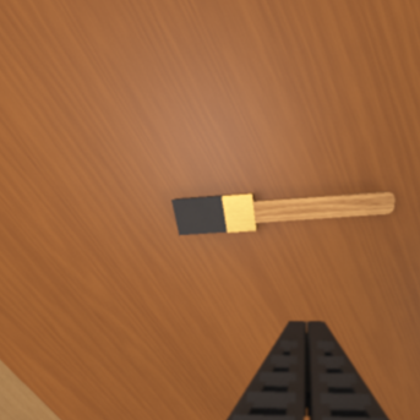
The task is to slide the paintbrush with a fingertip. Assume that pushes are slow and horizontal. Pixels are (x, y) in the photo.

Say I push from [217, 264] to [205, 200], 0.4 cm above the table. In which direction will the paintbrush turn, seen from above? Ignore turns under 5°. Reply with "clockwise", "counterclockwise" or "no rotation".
clockwise
